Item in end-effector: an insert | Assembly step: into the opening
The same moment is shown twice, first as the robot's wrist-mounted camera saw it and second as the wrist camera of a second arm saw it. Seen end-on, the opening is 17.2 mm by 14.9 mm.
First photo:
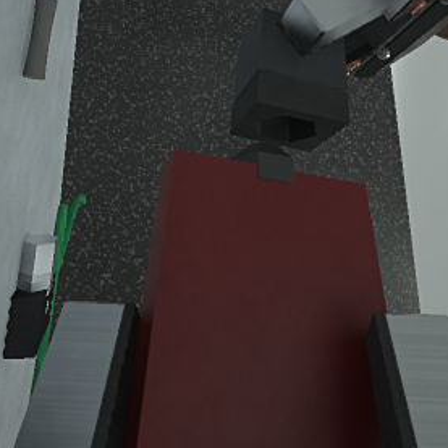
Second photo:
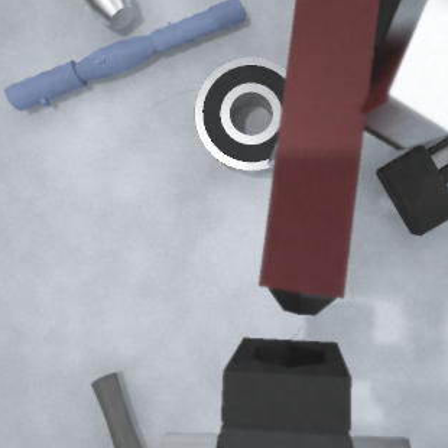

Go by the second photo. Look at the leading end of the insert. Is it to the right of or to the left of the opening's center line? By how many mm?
2.1 mm right

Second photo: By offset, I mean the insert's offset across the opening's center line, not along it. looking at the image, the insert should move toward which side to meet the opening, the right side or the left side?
the left side

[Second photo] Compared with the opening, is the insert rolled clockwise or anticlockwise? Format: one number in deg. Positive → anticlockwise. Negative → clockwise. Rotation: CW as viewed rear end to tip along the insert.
-2

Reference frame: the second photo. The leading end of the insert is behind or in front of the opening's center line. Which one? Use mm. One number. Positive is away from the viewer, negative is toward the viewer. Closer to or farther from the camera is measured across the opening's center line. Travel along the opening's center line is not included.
+6.8

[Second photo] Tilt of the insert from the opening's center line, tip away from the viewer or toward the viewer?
away

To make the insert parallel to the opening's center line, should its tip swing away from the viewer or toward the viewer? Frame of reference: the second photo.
toward

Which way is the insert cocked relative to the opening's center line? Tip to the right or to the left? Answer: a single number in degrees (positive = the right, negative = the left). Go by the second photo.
-5

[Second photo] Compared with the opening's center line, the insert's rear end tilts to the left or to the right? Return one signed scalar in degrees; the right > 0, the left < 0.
+5
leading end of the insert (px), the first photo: (262, 149)
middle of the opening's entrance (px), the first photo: (285, 129)
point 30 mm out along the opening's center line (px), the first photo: (283, 256)
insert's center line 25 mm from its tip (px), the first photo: (264, 261)
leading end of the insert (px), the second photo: (299, 311)
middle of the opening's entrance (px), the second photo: (288, 354)
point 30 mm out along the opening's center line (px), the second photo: (293, 206)
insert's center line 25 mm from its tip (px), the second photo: (313, 199)
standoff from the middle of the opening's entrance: 7.5 mm
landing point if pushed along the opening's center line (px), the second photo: (298, 346)
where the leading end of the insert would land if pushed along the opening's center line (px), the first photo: (264, 120)

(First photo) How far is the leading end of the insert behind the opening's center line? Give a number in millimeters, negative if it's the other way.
-4.4

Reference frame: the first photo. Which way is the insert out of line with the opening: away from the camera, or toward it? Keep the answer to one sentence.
It is out of line toward the camera.
